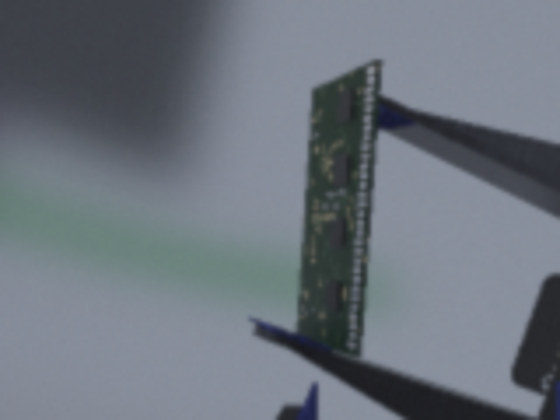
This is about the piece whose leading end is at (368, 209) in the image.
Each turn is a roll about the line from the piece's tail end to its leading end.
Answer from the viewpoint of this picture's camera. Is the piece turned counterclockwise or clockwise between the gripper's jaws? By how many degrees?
Counterclockwise, 16 deg
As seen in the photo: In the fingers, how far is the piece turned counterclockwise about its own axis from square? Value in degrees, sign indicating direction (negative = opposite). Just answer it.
16
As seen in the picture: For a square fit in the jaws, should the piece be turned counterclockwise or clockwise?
Clockwise
